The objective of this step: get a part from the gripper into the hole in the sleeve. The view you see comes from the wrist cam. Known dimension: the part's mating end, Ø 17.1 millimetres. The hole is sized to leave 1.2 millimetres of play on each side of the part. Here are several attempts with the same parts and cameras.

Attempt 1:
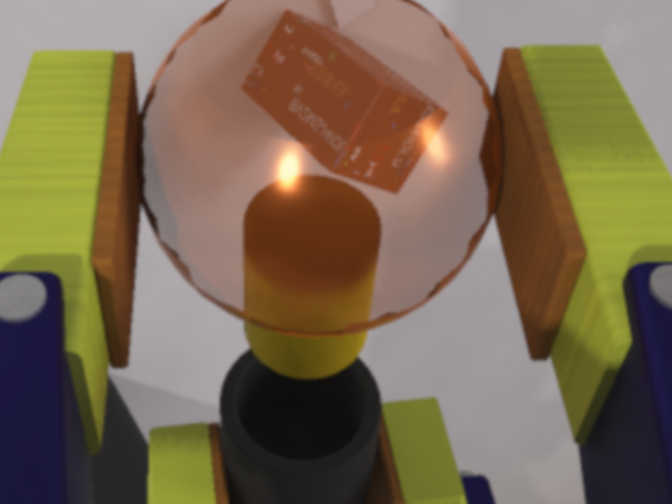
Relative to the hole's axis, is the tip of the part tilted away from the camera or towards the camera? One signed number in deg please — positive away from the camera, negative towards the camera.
0
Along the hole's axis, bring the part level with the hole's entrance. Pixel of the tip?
(300, 399)

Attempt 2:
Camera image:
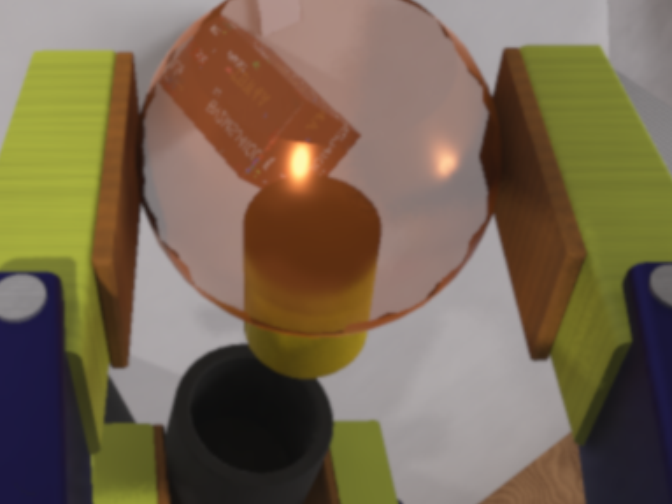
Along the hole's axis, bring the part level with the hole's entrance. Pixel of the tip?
(275, 404)

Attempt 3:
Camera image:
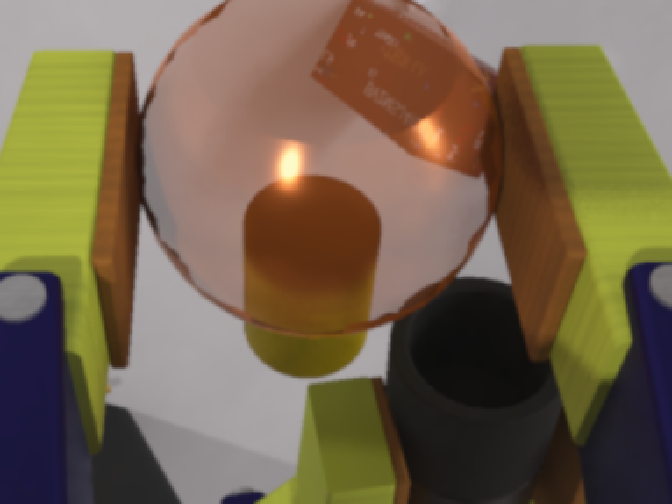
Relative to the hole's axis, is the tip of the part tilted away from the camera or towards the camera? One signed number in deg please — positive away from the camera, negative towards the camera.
1
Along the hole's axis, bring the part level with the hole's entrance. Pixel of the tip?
(305, 333)

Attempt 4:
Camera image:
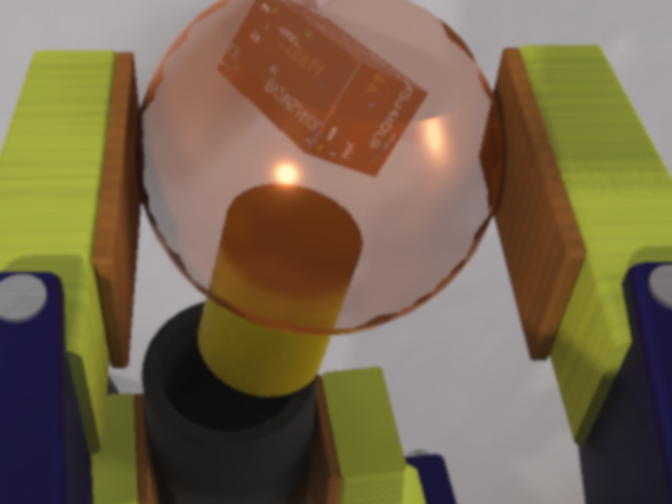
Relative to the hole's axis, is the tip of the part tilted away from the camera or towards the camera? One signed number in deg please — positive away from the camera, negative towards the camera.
-6
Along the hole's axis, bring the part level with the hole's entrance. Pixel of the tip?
(259, 374)
